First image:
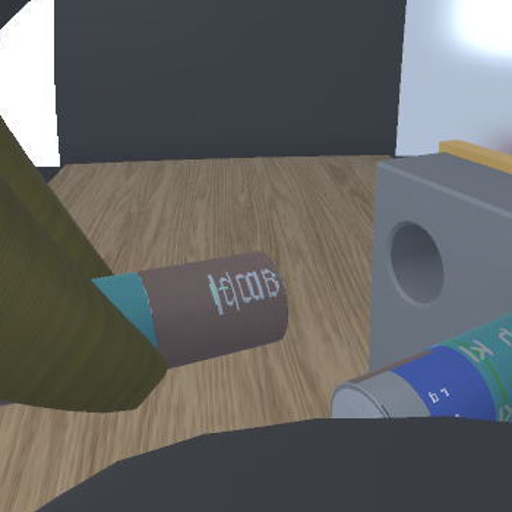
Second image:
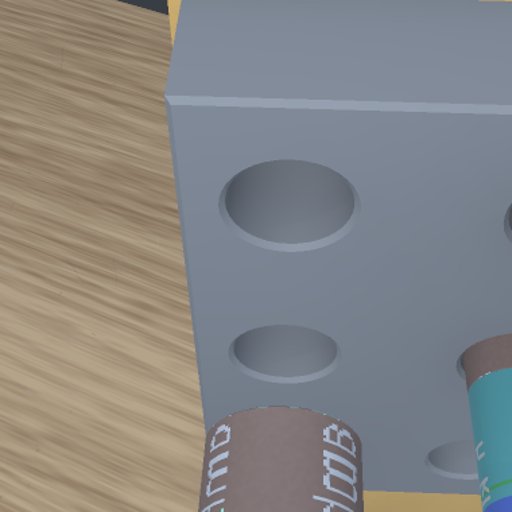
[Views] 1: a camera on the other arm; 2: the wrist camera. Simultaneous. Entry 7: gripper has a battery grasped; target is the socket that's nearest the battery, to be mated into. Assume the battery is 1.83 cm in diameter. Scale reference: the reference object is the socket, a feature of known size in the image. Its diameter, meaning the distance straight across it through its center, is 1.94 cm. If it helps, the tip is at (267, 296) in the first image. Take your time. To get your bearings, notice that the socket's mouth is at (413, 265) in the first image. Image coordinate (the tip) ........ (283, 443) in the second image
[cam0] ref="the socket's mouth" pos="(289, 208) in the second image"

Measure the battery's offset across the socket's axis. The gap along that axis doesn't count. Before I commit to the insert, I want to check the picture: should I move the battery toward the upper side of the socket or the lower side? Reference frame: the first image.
Move it toward the lower side in the picture.
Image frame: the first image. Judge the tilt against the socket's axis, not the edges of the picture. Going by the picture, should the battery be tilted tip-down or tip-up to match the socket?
tip-up
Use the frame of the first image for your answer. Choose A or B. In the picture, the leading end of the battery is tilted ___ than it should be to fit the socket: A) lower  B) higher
A
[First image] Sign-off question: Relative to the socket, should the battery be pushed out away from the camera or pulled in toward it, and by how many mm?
Out away from the camera, 1.3 mm
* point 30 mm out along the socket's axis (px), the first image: (302, 296)
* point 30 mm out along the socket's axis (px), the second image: (283, 391)
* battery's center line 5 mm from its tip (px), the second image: (281, 484)
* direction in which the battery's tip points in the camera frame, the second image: [0.04, -0.72, 0.69]
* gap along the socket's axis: 38.0 mm
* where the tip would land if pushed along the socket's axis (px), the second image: (290, 198)
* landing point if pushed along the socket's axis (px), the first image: (414, 256)
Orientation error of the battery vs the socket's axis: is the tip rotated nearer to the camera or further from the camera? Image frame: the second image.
further
